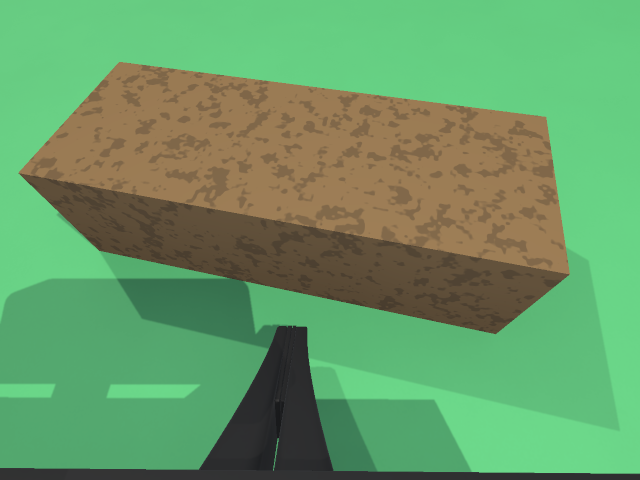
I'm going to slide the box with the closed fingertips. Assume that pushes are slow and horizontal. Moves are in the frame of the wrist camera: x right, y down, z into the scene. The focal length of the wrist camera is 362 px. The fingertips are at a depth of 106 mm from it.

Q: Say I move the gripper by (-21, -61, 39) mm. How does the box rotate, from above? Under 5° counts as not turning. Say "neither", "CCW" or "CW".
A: CW
